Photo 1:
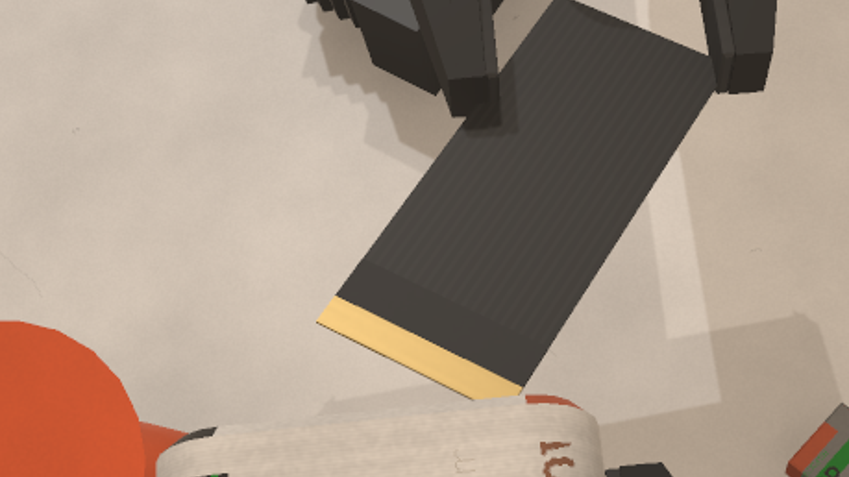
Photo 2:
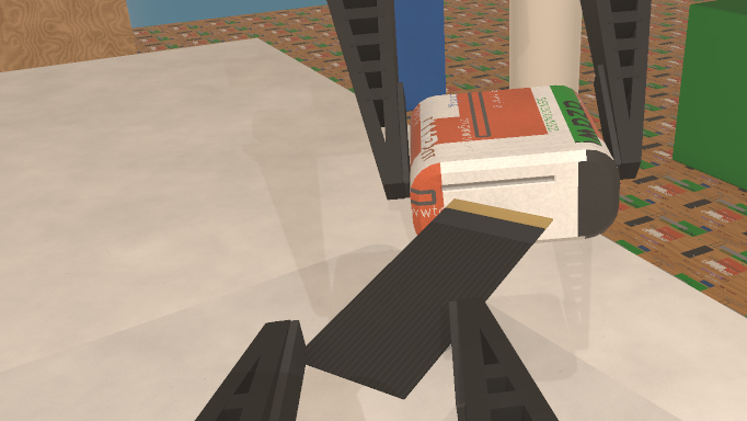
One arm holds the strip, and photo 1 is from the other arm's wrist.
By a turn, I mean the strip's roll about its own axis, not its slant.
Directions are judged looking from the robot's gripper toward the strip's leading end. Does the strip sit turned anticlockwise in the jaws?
Yes
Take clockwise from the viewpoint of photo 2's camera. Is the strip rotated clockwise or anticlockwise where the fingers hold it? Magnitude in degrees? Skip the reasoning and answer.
Anticlockwise, 2°
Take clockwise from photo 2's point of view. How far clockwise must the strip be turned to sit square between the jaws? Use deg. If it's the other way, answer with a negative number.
2
